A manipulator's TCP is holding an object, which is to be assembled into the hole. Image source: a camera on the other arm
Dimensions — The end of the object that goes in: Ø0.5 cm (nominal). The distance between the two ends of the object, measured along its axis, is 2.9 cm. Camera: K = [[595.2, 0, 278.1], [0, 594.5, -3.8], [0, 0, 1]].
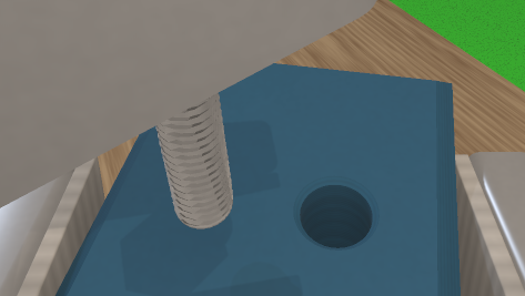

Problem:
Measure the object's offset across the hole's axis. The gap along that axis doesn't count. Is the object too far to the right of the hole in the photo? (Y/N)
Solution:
N

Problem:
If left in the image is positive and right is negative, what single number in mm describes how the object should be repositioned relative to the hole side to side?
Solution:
-11 mm

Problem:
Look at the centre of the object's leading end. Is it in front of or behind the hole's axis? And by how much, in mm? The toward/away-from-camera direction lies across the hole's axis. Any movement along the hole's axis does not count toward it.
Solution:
0 mm

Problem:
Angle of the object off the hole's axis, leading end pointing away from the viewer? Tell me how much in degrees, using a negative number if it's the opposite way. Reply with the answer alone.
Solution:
0

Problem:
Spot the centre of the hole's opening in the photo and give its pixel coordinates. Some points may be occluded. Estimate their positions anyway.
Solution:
[336, 211]

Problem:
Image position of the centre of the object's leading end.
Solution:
[204, 204]

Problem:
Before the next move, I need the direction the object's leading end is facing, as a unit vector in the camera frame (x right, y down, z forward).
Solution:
[0.04, 0.82, 0.57]

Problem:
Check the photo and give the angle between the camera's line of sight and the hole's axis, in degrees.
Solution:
35 degrees

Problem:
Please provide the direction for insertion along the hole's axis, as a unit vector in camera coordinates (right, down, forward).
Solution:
[0.04, 0.82, 0.57]

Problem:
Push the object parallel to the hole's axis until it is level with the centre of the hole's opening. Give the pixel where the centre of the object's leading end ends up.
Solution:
[208, 226]

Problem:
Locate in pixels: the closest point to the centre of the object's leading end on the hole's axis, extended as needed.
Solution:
[336, 188]

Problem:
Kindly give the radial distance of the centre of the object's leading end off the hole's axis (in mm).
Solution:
11 mm
